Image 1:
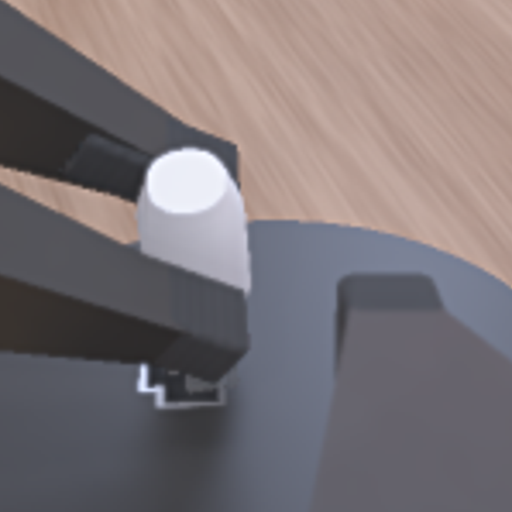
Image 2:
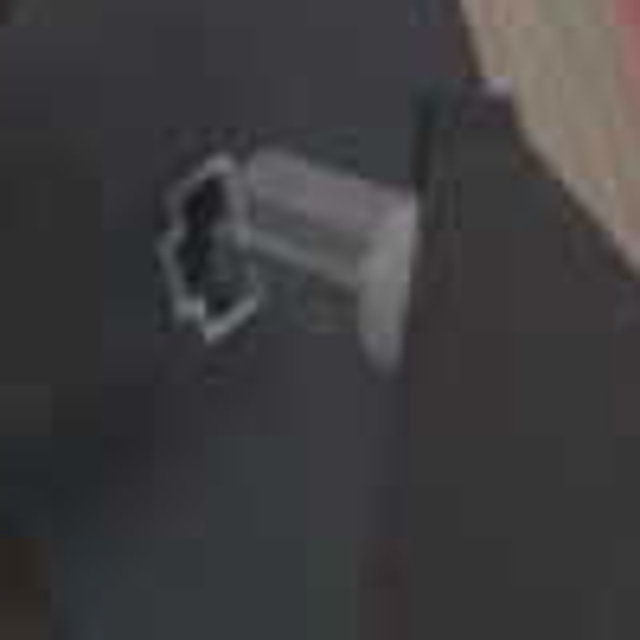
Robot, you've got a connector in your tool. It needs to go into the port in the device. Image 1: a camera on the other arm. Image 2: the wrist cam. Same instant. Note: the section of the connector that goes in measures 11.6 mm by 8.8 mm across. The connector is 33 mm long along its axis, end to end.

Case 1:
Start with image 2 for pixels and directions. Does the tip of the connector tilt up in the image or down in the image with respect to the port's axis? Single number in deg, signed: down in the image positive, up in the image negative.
-16
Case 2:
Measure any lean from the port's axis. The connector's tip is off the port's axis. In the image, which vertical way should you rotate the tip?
Down
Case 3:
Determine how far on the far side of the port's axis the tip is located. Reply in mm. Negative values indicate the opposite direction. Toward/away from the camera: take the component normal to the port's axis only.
1.5
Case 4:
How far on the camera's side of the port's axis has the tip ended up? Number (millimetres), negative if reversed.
-1.5
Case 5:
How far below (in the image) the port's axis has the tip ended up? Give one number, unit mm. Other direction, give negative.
-2.1
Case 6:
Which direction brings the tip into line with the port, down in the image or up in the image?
down
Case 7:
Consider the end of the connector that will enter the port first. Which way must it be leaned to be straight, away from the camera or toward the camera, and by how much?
Away from the camera, 5°
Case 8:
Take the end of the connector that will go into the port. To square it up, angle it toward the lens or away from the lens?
Away from the lens
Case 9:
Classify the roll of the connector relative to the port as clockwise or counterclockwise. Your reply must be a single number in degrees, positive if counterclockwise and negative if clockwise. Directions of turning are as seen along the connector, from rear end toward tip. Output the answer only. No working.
6
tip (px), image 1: (207, 353)
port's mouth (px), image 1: (190, 373)
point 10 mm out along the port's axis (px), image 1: (187, 310)
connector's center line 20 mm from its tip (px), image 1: (195, 255)
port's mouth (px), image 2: (216, 246)
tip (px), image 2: (246, 222)
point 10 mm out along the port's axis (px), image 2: (312, 249)
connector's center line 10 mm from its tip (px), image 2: (344, 258)
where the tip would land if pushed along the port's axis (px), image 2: (227, 222)
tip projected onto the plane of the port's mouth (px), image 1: (207, 366)
